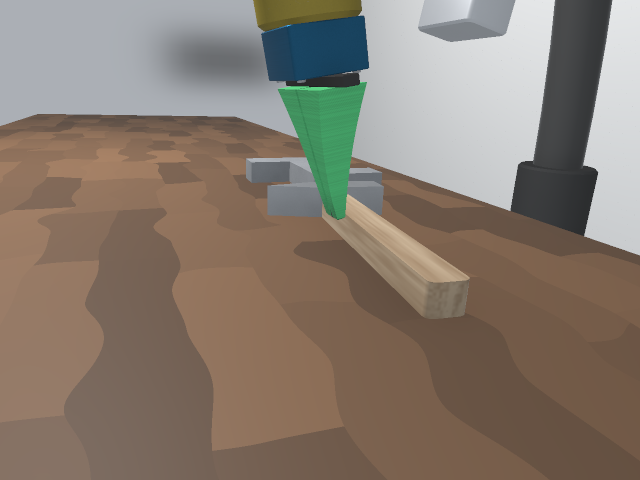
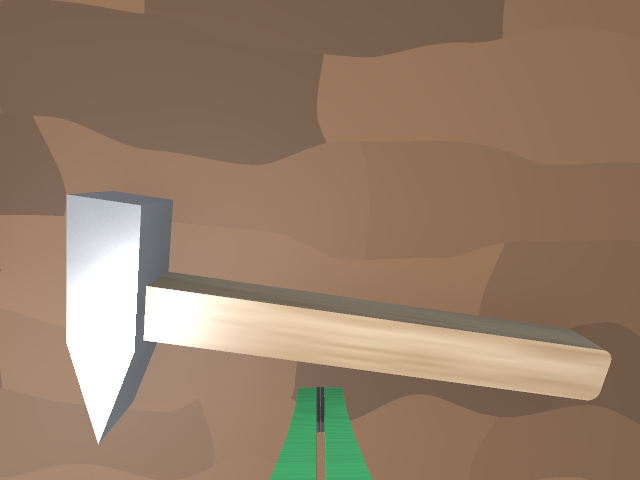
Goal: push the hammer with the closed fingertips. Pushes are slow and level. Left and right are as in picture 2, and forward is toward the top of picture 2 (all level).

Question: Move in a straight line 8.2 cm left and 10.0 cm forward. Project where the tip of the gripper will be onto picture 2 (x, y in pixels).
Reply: (75, 124)

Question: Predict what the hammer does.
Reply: It slides, and turns counterclockwise by about 15° (seen from above).

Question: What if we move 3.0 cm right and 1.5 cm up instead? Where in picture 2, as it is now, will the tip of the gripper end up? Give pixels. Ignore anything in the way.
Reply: (405, 419)

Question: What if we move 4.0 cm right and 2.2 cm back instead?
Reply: (417, 440)

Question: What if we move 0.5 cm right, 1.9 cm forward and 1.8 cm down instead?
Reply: (331, 325)

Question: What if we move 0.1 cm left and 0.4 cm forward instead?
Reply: (316, 381)
